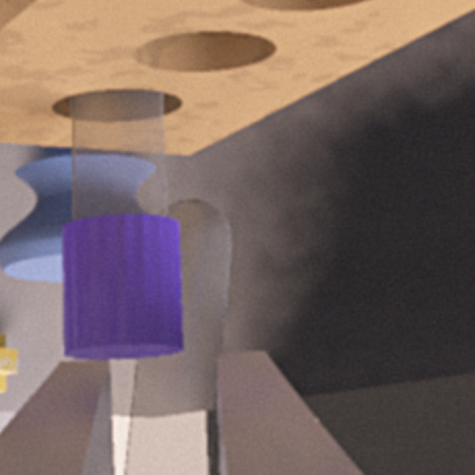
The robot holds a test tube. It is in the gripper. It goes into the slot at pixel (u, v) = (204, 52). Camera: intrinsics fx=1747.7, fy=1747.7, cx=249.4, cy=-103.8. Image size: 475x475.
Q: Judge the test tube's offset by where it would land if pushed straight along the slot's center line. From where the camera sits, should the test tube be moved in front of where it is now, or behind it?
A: in front
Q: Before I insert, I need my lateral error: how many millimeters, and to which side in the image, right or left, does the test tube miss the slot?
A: 1.5 mm, left
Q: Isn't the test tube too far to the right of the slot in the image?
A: No
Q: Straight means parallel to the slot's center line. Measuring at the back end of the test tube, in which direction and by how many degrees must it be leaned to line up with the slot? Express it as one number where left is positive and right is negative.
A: -8°
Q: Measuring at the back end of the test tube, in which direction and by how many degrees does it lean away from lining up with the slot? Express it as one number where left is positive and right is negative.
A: +8°
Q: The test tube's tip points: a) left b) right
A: b
